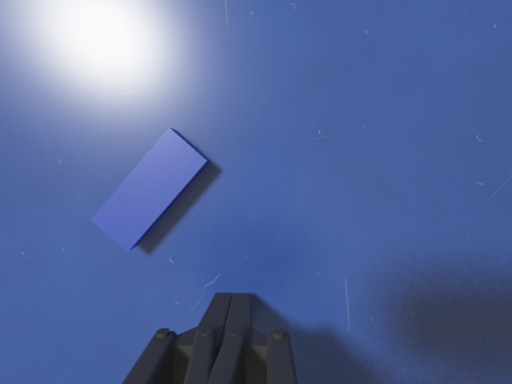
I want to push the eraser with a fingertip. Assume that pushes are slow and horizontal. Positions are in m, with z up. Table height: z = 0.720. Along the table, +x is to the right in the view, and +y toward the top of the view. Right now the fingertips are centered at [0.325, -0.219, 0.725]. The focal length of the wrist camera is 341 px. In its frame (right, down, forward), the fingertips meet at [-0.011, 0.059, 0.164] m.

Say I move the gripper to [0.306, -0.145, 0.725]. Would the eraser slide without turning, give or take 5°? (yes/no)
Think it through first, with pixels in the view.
The push goes from [232, 315] to [191, 160].
In the view, it goes mostly up.
The center of mass is at [152, 189].
The push's line passes right of the center of mass.
Pushing up, right of the center of mass, turns it counterclockwise.
Answer: no
